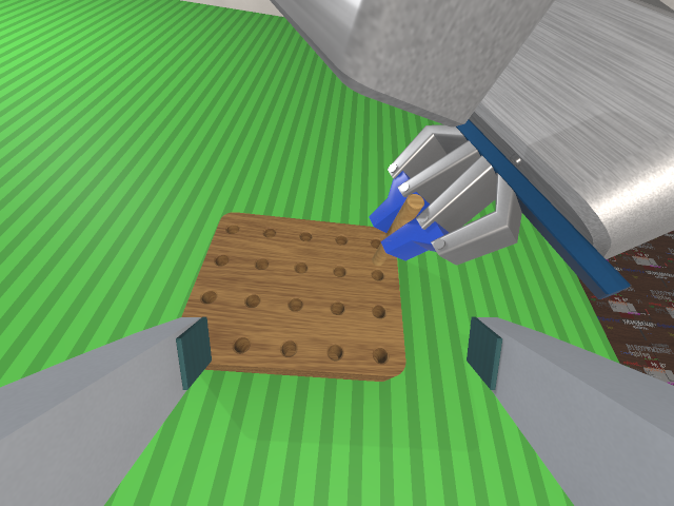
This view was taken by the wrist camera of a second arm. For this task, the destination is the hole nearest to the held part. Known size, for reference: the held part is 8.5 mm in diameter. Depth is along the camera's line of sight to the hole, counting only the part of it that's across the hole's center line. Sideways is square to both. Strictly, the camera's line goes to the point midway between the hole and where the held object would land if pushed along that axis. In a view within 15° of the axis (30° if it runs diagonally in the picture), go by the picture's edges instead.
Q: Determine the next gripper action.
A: Tilt the held part's back end 4° left and 5° farther from the camera, pivoting on its tip. Move the held part 4.4 mm right and 4.3 mm closer to the camera. Then slide it straight in.

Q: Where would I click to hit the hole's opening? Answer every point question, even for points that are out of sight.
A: [378, 274]

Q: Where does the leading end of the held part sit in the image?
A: [377, 260]

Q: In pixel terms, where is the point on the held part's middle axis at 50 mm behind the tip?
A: [402, 221]

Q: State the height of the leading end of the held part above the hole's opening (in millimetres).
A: 8.9 mm

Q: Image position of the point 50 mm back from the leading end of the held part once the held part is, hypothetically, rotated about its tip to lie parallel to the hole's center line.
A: [399, 212]

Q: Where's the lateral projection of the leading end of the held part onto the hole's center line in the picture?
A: [381, 268]

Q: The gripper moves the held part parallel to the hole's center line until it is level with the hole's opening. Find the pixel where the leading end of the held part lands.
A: [374, 267]
